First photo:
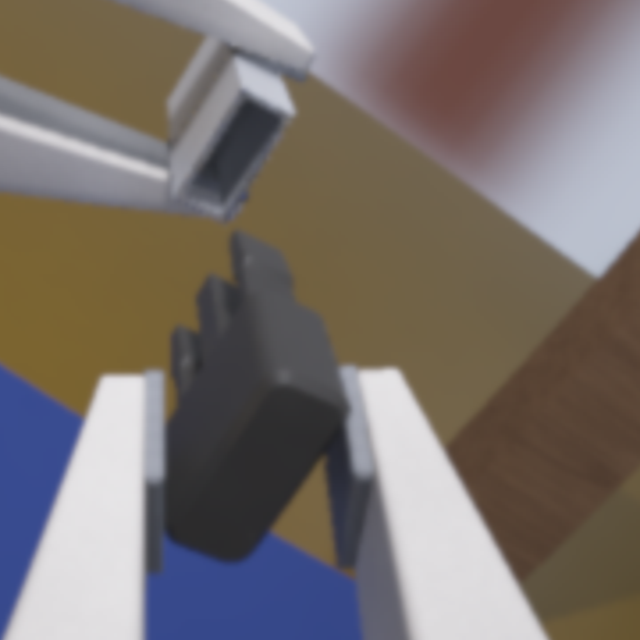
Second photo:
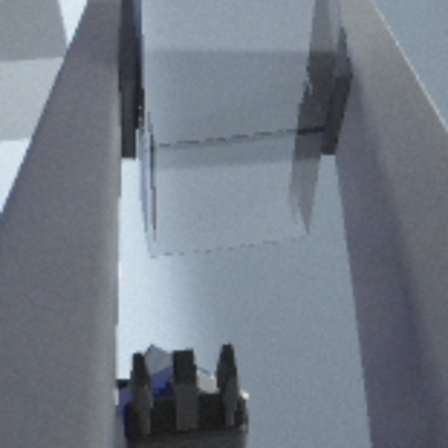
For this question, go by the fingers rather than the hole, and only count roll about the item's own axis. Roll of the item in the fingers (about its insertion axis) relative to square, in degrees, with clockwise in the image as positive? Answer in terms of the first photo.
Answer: 29°
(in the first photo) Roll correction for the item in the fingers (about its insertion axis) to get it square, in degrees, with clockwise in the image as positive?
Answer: -29°
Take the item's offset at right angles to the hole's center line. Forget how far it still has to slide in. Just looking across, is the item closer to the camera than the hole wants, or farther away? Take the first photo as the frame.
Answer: farther away
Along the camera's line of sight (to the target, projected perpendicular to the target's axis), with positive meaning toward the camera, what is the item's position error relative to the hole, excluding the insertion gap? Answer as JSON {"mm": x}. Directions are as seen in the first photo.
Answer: {"mm": -3}
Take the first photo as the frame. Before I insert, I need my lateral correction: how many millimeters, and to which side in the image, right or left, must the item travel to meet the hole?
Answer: 4 mm, right
